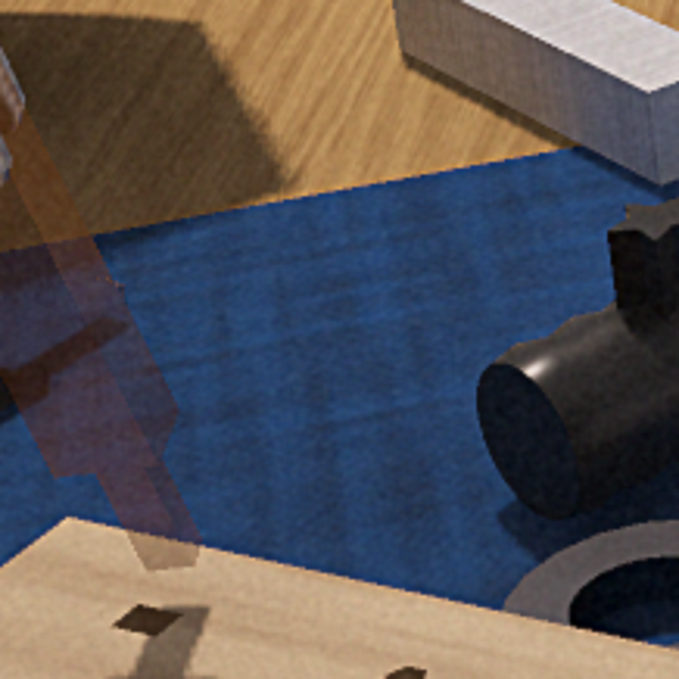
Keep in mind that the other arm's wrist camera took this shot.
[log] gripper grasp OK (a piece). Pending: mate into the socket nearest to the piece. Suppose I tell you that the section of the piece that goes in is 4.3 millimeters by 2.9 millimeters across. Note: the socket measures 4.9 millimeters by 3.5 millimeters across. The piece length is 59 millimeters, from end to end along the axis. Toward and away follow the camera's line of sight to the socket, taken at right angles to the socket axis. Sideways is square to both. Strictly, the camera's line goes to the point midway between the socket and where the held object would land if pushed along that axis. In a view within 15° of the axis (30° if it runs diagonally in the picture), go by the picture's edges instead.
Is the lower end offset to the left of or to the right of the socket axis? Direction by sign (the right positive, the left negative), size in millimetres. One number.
3

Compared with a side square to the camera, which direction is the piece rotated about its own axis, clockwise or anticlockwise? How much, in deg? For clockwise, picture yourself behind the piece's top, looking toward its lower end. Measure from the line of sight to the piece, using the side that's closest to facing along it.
Hard to tell from this view: probably between 52.0° clockwise and 24.0° clockwise. I'd look again from closer, or from another side.

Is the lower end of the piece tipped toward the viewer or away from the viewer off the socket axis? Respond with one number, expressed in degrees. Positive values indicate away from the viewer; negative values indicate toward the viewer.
11.0

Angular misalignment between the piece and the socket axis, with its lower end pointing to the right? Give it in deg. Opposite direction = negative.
11.4

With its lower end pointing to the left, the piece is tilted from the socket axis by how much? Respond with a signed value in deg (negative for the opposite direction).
-11.4

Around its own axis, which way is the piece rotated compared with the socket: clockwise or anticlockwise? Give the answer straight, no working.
Anticlockwise

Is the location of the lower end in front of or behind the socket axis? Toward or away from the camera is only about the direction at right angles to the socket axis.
Behind

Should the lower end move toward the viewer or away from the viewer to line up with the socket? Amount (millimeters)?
2 mm toward

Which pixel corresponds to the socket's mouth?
[146, 620]

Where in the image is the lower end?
[175, 556]

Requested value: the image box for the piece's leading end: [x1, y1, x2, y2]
[146, 541, 203, 572]

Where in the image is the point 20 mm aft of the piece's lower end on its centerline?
[91, 392]

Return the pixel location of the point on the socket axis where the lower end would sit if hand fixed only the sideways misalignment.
[138, 580]

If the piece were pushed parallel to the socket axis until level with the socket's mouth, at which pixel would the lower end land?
[183, 596]
